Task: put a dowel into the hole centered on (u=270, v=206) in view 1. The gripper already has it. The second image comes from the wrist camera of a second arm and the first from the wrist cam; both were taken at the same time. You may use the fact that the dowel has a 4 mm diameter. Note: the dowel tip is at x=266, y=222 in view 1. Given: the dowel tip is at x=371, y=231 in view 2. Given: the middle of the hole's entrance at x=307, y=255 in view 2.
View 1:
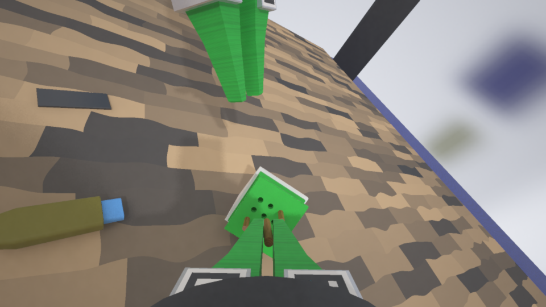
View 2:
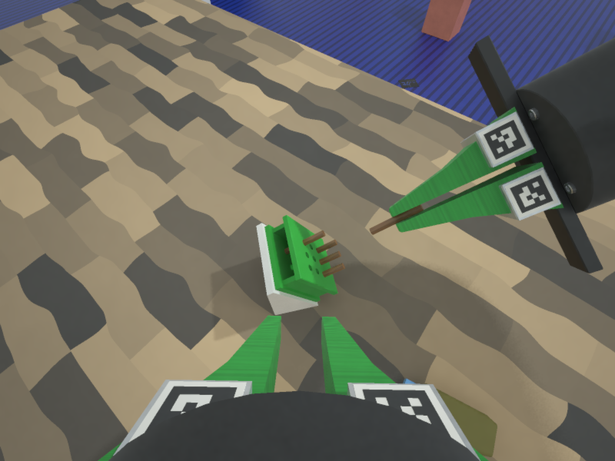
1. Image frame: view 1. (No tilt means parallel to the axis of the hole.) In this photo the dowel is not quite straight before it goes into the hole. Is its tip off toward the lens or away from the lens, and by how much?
Away from the lens, 8°

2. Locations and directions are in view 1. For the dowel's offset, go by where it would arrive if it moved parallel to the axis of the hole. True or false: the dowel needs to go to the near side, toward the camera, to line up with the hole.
False

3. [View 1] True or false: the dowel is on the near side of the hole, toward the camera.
True

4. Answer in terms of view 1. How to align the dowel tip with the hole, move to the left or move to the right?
right

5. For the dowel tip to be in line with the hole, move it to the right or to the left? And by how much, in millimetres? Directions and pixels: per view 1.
3 mm right

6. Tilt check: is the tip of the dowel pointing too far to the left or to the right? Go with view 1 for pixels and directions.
left
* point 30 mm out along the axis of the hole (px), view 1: x=271, y=224
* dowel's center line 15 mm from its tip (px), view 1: x=267, y=231
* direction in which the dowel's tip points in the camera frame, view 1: [-0.06, 0.02, 1.00]
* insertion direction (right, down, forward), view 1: [-0.02, -0.13, 0.99]
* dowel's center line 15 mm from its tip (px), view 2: x=396, y=219
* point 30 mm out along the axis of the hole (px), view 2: x=349, y=235
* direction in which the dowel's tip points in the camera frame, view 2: [-0.76, 0.43, 0.49]
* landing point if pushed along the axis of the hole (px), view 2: x=305, y=262
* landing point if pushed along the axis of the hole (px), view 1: x=266, y=196
